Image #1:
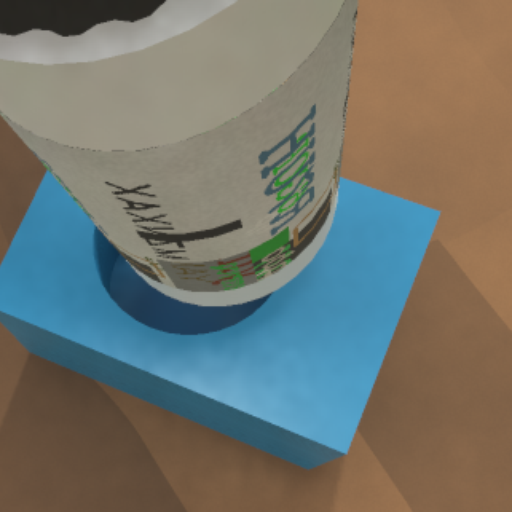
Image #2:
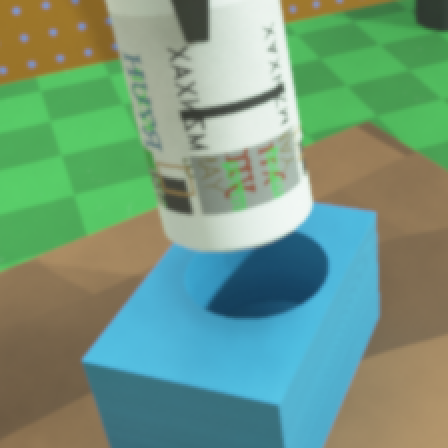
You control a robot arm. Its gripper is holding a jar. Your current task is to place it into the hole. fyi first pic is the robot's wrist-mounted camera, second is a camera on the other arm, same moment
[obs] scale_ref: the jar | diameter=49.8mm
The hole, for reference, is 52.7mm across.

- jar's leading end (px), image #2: [239, 218]
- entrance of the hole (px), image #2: [257, 269]
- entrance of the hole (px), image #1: [189, 240]
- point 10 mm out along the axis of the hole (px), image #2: [254, 248]
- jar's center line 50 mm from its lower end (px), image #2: [209, 76]
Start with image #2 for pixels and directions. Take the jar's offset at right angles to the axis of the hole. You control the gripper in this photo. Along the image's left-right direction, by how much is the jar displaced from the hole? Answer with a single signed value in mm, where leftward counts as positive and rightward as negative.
+3.6 mm
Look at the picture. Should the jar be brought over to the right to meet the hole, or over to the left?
right
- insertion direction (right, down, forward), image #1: [0.09, 0.20, 0.98]
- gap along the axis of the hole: 28.7 mm
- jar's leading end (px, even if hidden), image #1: [221, 200]
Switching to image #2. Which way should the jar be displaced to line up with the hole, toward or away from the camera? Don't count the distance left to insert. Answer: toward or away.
away
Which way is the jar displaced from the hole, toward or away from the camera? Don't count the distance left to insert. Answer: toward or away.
toward
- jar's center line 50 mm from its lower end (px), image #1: [181, 73]
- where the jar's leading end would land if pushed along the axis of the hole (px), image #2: [249, 283]
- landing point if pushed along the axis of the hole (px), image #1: [216, 250]
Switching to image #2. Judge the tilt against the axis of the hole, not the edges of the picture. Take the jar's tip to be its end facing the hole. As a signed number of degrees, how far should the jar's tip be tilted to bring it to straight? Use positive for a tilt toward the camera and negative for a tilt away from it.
-10°
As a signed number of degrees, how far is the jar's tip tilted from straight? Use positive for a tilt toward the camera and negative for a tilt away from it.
+10°
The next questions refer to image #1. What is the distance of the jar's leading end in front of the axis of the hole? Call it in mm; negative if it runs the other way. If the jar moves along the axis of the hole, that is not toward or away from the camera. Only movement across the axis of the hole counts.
2.6
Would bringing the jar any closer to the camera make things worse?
Yes
